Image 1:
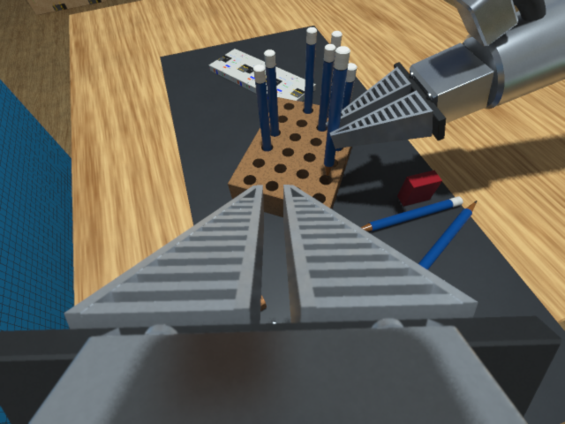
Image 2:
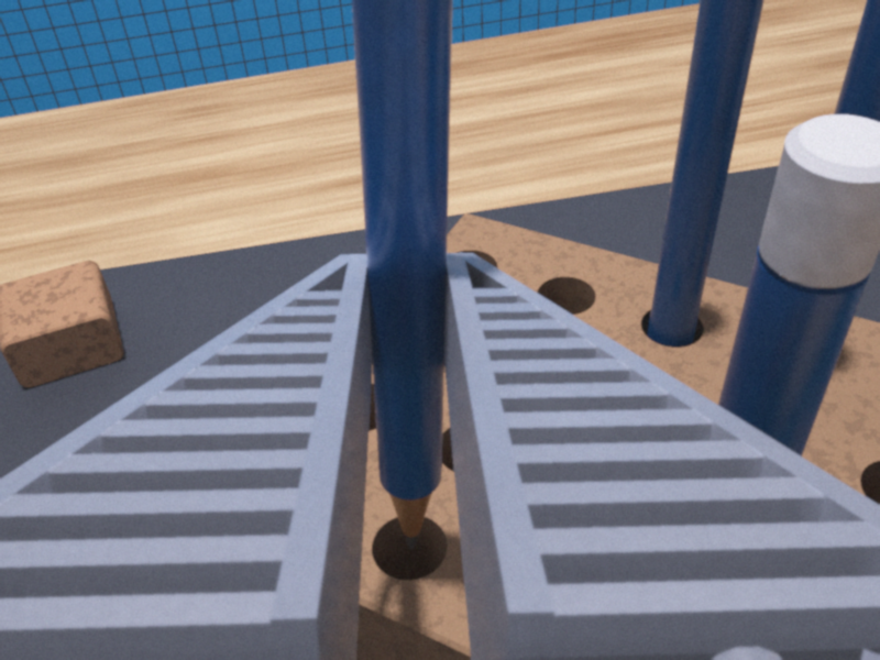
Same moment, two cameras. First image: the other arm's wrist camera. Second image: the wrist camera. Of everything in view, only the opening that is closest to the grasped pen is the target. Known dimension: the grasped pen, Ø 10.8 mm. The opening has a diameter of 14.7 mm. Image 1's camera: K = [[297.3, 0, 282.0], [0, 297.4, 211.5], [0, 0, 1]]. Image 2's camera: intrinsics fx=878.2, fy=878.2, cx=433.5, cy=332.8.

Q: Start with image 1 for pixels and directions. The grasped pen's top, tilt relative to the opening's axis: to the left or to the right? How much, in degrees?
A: 1° left
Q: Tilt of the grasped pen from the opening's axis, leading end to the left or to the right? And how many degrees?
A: 1° right
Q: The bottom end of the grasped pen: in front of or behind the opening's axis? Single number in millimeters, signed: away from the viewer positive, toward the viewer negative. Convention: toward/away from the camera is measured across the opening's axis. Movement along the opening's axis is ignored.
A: 1.0
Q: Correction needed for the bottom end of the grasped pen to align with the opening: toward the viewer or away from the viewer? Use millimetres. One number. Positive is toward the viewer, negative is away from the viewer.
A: 1.0
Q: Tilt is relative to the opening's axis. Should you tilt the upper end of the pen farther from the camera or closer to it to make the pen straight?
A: closer
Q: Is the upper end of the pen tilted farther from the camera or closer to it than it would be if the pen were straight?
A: farther
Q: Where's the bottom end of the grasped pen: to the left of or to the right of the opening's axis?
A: Right
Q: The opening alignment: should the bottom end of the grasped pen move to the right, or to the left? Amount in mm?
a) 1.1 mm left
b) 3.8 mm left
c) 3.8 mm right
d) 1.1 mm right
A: a
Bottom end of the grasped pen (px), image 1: [327, 178]
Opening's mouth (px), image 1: [325, 179]
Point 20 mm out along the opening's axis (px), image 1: [327, 167]
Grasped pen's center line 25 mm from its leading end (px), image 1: [329, 161]
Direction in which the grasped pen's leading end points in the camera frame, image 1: [0.03, 0.60, 0.80]
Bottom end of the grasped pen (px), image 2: [411, 546]
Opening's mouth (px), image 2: [409, 546]
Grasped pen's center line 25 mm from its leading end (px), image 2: [410, 465]
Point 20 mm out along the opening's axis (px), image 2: [401, 483]
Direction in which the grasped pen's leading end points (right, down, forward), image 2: [-0.01, 0.72, 0.69]
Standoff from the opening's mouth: 2.1 mm
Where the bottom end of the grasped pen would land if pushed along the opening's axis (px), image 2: [412, 552]
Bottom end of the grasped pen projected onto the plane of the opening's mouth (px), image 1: [326, 179]
